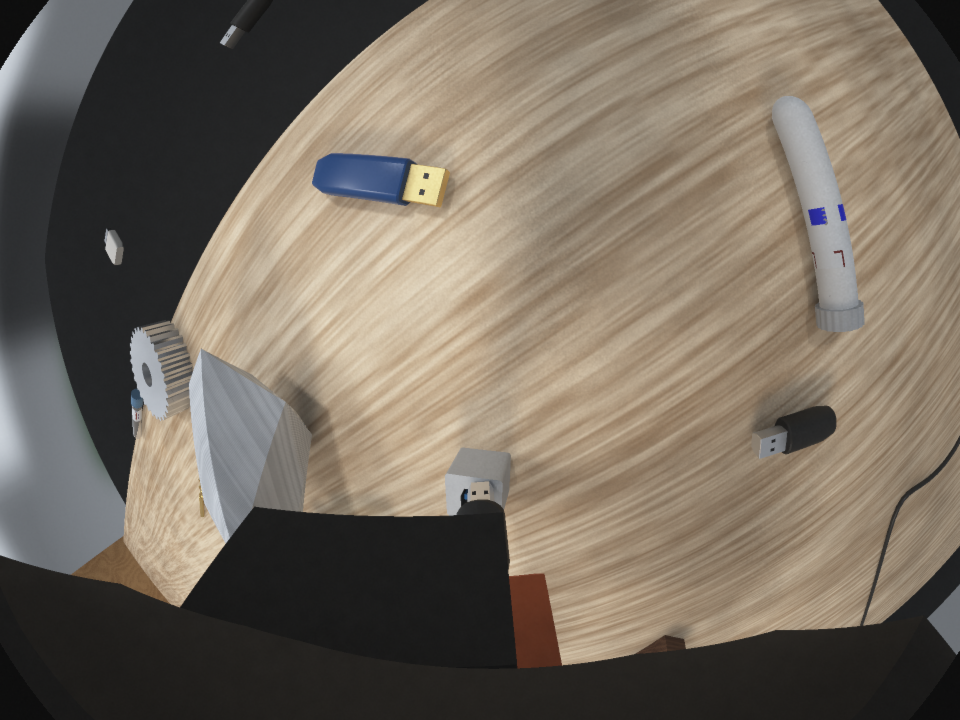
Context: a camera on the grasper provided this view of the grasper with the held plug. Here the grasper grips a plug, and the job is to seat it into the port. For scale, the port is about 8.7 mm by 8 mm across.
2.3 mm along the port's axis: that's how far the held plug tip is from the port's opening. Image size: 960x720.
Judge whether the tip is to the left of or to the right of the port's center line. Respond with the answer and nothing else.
right
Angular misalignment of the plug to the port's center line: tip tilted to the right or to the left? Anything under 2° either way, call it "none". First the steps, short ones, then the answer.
Tip at (480, 490)
10 mm back along its center line: (481, 511)
If it were straight, that would be at (473, 510)
The difference has a component of 7.8 px to the right
At about 3.46 px/mm, that's 7.8 / 3.46 = 2.3 mm
Its rear end leans asin(2.3 / 10) = 13° that way, so its tip points to the left
So: left
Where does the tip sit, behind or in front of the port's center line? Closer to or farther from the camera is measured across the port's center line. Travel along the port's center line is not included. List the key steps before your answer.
Tip at (480, 490), port at (473, 499)
Gap along the axis ≈ 2.3 mm
Pushed straight in, it lands at (482, 486)
Its miss has a component of 15.3 px toward the viewer
Scale that way ≈ 2.35 px/mm
Offset = 15.3 / 2.35 = 6.5 mm
So: in front
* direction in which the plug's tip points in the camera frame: [-0.01, -0.27, 0.96]
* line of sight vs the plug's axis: 38°
